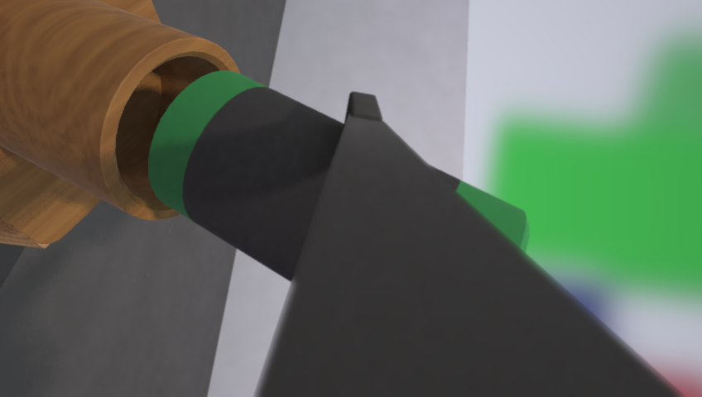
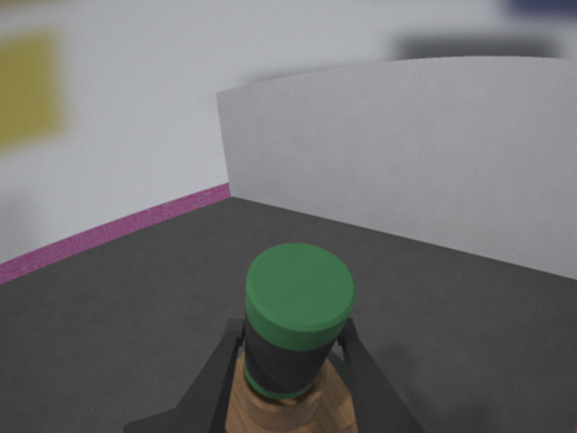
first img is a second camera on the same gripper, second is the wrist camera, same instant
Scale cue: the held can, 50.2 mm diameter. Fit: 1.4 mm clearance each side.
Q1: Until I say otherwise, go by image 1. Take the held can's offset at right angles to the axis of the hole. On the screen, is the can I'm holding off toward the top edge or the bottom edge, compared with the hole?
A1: top

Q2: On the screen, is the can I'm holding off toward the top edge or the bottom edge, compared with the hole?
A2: top

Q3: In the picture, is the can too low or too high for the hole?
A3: It's too high in the picture.

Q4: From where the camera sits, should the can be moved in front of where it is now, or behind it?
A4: behind

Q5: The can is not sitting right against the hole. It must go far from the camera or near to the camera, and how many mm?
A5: Far from the camera, by 1.3 mm.

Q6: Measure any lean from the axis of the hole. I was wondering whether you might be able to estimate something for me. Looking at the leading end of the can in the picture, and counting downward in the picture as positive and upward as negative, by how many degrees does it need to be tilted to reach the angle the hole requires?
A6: +5°
